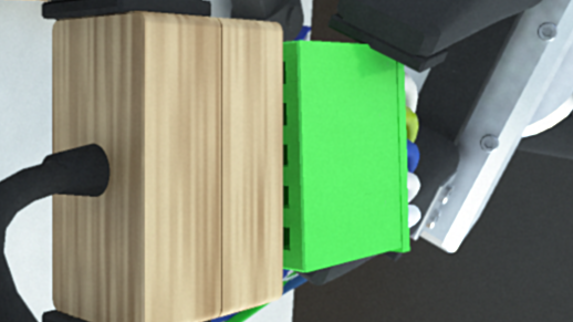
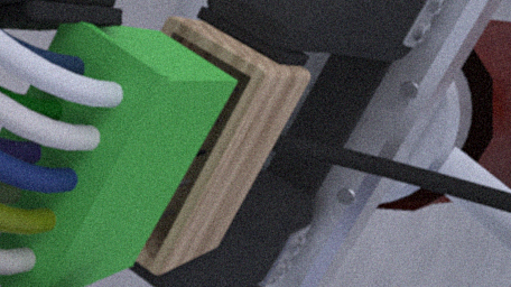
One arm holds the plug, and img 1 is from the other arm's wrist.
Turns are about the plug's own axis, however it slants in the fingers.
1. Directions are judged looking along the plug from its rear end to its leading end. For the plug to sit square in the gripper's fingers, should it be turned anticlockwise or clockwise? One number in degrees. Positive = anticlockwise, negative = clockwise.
31
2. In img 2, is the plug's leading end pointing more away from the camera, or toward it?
Away
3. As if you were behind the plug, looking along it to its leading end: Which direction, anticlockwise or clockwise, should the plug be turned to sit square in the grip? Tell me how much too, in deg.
31° anticlockwise
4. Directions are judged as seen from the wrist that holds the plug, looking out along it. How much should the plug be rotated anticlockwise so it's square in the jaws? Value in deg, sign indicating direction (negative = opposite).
31
